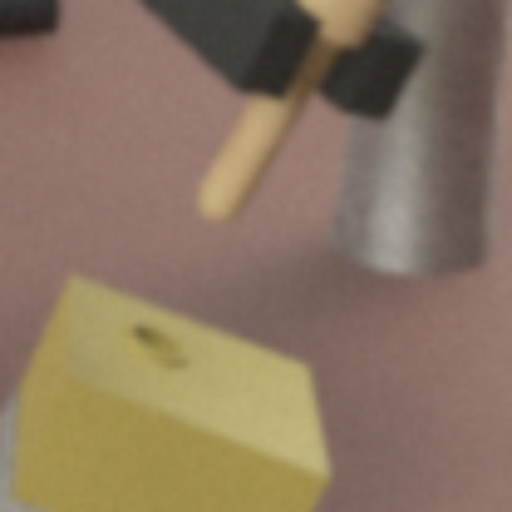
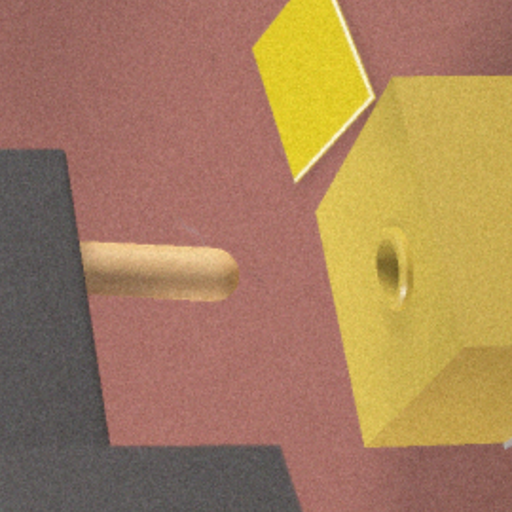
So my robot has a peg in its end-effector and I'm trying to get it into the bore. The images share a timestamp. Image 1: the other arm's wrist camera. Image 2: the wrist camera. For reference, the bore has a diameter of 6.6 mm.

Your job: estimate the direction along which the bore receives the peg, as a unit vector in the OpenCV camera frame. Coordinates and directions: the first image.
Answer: [-0.34, 0.85, 0.41]
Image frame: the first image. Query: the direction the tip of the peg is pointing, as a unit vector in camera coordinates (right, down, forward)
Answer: [-0.39, 0.77, 0.51]
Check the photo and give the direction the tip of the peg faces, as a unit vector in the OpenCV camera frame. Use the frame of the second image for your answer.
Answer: [1.00, 0.04, -0.04]
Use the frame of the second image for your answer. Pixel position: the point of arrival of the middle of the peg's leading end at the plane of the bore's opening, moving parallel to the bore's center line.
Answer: [390, 272]
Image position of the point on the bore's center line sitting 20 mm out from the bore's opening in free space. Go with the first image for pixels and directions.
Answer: [224, 200]
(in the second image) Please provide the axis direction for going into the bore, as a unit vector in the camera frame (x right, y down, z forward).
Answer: [1.00, -0.01, 0.08]
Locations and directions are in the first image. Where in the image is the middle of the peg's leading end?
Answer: [211, 216]
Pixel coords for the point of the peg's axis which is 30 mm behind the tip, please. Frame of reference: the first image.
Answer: [334, 9]
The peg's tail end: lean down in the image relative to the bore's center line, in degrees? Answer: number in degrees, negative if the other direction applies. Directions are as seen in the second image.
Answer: -4
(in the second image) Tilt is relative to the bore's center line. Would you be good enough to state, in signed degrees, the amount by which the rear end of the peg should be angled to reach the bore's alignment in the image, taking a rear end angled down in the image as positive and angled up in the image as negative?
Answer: +4°
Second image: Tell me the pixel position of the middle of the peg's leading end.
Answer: [238, 275]
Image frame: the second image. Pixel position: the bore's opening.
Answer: [387, 268]
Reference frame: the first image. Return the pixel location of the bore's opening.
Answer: [157, 340]
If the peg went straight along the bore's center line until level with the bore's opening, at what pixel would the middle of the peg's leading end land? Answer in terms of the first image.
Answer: [154, 336]
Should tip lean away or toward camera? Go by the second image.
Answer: away
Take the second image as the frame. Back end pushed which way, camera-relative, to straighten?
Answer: Toward the camera.
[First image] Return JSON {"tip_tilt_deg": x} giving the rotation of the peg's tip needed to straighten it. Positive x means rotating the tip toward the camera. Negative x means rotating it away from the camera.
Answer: {"tip_tilt_deg": 5}
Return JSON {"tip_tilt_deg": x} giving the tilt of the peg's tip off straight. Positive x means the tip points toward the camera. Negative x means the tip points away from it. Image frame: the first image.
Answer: {"tip_tilt_deg": -5}
